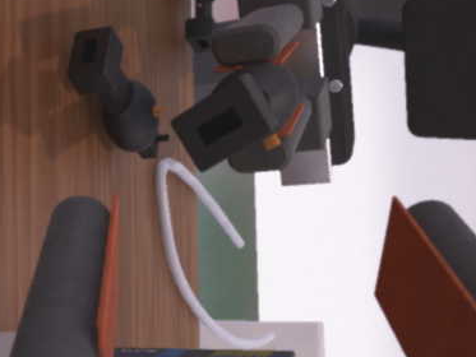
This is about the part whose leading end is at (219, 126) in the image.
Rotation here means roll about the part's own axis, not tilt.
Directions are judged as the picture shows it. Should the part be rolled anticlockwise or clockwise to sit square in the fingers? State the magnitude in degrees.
Clockwise, 25 degrees
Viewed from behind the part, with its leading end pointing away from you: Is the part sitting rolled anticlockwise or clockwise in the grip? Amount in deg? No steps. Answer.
Clockwise, 25 degrees
